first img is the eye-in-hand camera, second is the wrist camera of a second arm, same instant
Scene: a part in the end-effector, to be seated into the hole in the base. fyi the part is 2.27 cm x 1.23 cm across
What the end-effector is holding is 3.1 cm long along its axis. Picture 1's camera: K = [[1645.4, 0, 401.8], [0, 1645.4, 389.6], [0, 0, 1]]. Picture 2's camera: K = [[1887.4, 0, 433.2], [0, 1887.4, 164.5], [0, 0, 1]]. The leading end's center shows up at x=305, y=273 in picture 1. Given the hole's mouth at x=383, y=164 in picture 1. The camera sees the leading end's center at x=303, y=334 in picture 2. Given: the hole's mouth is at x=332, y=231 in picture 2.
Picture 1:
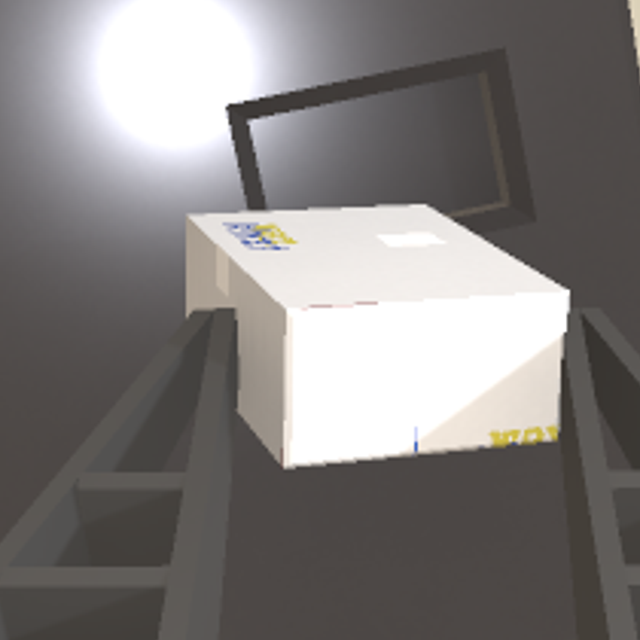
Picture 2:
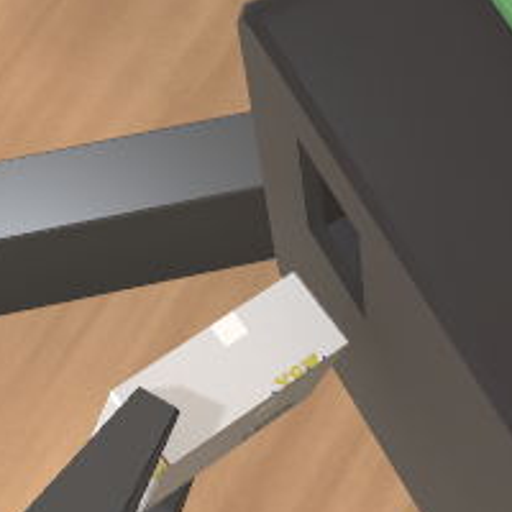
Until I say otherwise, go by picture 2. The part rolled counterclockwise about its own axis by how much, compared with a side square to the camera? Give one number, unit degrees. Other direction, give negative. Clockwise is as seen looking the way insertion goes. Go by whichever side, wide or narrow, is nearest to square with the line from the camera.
9.2
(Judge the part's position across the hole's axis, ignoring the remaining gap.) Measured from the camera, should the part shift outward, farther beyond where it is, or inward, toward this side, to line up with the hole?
Inward
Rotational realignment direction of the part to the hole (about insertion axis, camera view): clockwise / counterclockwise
counterclockwise
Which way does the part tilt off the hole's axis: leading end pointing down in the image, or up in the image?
up
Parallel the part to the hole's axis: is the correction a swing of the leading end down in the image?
yes
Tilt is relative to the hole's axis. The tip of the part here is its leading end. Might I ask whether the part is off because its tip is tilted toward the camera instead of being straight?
No
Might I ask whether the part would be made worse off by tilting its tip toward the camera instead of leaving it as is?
No
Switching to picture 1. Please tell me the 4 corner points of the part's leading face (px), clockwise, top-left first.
x=189, y=218, x=418, y=208, x=413, y=324, x=190, y=340
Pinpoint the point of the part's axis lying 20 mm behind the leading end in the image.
x=380, y=337
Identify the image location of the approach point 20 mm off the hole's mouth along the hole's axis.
x=412, y=177
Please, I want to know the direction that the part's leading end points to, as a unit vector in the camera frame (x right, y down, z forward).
[-0.35, -0.32, 0.88]
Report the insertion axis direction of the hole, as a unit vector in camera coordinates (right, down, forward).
[-0.13, -0.19, 0.97]
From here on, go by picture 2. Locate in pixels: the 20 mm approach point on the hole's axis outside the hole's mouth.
x=203, y=297
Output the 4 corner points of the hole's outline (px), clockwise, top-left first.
x=303, y=153, x=352, y=229, x=358, y=304, x=313, y=232
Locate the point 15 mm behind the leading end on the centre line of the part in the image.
x=219, y=391
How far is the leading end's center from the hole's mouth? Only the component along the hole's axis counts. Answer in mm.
9.3 mm
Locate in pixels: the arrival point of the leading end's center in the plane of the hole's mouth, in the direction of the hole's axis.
x=361, y=304
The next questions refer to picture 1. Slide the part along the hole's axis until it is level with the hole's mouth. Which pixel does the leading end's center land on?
x=298, y=262
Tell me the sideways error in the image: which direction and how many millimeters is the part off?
Left, 8.4 mm
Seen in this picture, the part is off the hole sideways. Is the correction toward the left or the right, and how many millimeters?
Toward the right, 8.4 mm
